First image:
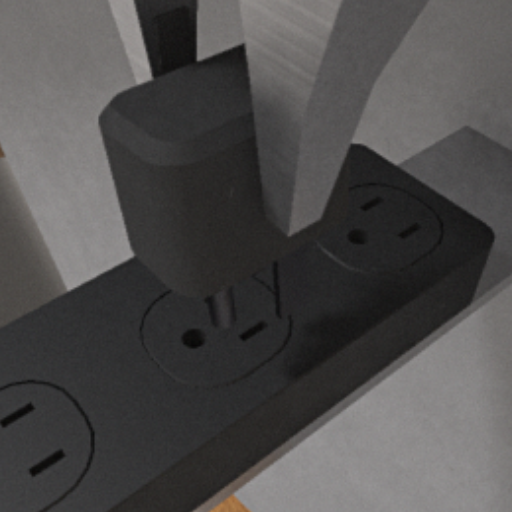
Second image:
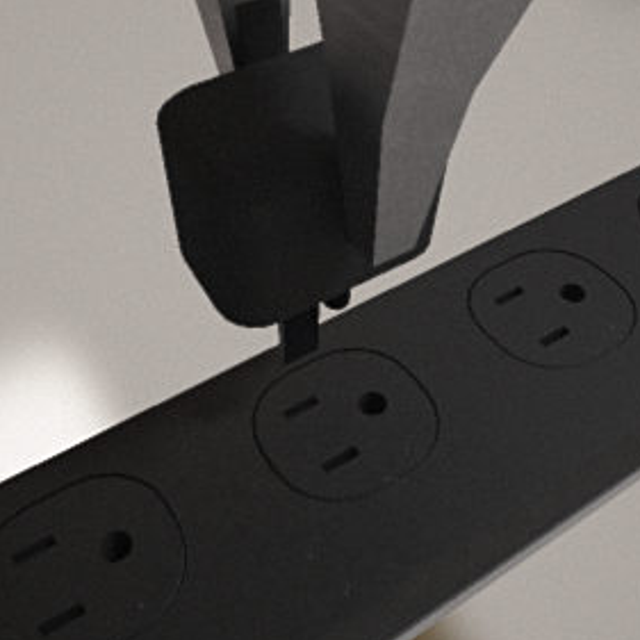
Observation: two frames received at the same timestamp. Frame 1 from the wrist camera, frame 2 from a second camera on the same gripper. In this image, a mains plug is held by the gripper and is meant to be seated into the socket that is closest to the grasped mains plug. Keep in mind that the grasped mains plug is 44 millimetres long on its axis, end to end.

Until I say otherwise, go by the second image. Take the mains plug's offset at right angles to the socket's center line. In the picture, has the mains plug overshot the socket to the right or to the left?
It has overshot to the left.
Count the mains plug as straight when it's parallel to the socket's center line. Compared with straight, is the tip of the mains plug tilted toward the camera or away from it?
The tip is tilted 6° away from the camera.
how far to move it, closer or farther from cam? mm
closer, 10 mm
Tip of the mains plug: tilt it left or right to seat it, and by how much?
Right by 3°
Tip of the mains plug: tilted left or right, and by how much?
Left by 3°
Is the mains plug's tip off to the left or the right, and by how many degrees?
The left, 3°
